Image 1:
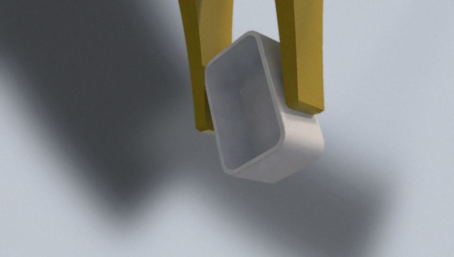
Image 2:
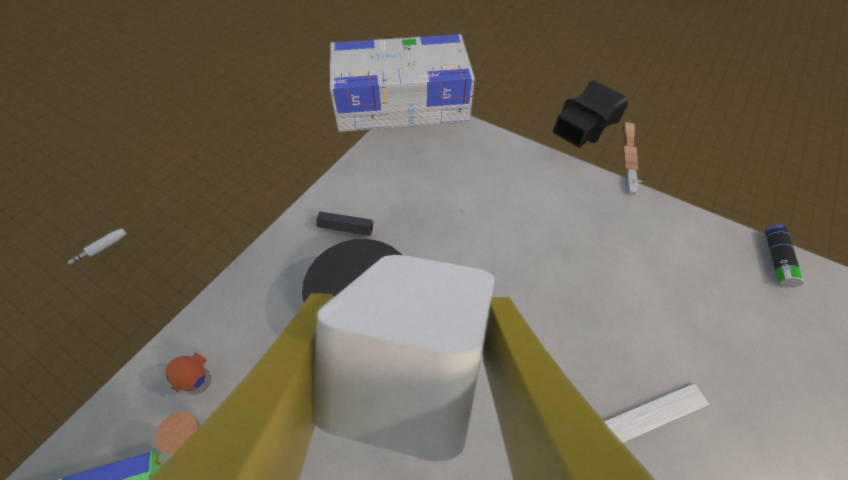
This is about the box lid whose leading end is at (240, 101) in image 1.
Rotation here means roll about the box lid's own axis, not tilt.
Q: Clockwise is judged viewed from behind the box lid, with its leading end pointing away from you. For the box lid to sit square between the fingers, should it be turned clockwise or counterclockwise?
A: Counterclockwise
